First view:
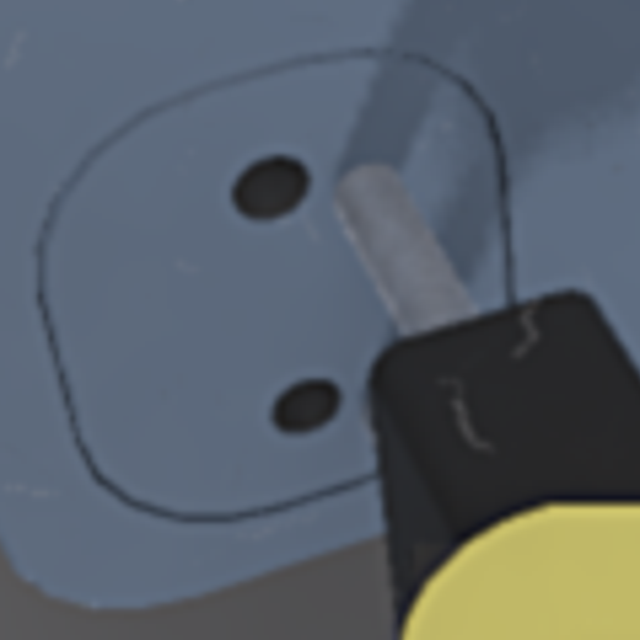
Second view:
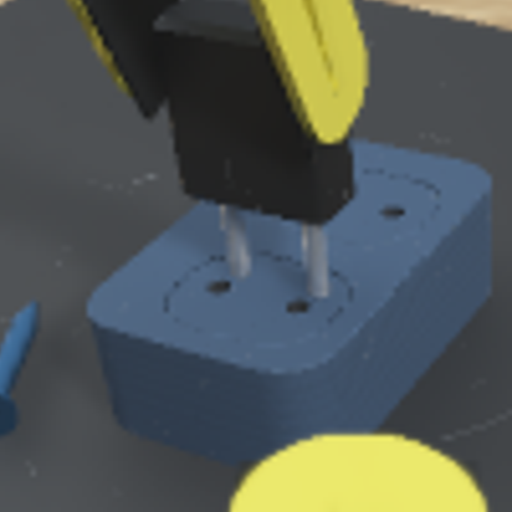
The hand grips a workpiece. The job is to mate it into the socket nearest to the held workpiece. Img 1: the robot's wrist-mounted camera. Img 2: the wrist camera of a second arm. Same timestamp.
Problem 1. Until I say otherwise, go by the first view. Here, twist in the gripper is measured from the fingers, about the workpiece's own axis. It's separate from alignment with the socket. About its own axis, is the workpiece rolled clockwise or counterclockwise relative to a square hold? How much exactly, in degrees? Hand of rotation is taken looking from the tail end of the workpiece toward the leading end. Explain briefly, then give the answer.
Across its leading end, its midline runs from (345, 309) to (407, 291)
Square in the fingers, that would run from (345, 309) to (407, 291)
So it's rolled about 0°
Final answer: 0 degrees
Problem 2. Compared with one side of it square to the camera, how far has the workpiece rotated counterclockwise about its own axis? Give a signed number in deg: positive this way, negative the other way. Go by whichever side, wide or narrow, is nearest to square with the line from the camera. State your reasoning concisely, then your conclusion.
Across its leading end, its midline runs from (345, 309) to (407, 291)
Square to the camera, that would run from (347, 315) to (405, 285)
So it's rolled about 16° clockwise
Final answer: -16
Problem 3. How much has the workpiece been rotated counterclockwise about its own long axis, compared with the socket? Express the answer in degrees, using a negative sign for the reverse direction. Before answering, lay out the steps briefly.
Across its leading end, its midline runs from (345, 309) to (407, 291)
Matched to the socket, that would run from (345, 310) to (407, 291)
So it's rolled about 1° clockwise
Final answer: -1
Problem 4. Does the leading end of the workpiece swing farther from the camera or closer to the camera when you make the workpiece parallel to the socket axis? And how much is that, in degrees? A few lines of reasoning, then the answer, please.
If it were straight, the workpiece would be seen about 46° from end-on
It's seen about 46° from end-on
Its tail end leans 46 - 46 = 0°
Final answer: 0 degrees
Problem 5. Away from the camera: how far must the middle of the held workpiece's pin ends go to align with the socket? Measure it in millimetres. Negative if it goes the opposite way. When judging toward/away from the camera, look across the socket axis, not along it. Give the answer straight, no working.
-3.2
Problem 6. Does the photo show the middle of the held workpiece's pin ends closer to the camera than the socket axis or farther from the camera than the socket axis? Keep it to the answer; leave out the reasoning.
farther
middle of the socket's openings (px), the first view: (289, 302)
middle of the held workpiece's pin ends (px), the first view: (376, 300)
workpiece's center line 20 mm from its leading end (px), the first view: (493, 514)
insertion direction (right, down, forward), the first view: [-0.40, -0.68, 0.61]
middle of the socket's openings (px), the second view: (257, 296)
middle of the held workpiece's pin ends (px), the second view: (280, 284)
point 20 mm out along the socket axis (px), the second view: (244, 206)
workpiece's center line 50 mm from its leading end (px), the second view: (247, 39)
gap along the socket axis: 0.2 mm
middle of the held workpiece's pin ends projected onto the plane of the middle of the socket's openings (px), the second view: (280, 285)
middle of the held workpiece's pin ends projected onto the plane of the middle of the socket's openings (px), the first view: (375, 299)
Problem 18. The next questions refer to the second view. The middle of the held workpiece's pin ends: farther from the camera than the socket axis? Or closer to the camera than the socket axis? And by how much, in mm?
farther, 3.3 mm
